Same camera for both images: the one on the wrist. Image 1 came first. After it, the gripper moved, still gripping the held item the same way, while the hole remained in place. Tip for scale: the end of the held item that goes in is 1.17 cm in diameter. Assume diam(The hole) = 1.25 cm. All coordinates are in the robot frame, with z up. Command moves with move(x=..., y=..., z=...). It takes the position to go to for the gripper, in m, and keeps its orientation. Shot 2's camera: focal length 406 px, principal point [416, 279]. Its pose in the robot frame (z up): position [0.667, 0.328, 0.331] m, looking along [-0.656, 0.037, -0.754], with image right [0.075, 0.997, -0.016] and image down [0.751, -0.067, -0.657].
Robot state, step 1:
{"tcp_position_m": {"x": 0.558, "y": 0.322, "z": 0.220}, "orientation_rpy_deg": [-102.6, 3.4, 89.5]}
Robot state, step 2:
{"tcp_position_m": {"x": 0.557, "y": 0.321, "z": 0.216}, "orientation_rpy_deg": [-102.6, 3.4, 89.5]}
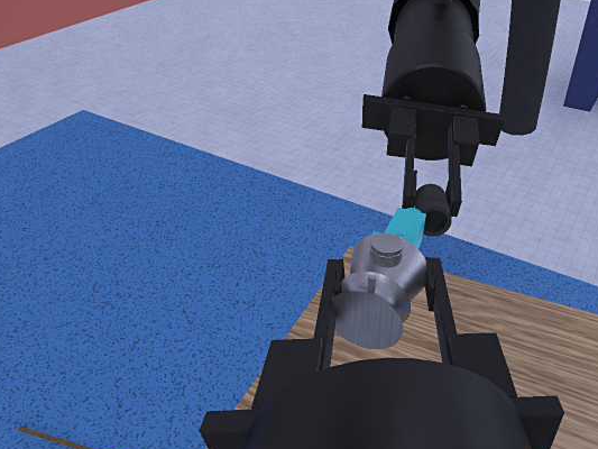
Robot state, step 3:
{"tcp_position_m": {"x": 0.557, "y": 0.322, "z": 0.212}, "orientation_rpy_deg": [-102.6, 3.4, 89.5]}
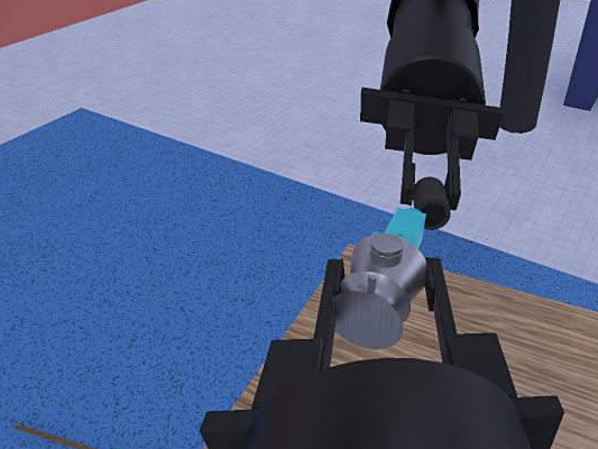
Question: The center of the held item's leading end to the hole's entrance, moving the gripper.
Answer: move(x=0.554, y=0.332, z=0.211)

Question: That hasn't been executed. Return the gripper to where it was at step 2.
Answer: move(x=0.557, y=0.321, z=0.216)

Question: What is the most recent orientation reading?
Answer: [-102.6, 3.4, 89.5]
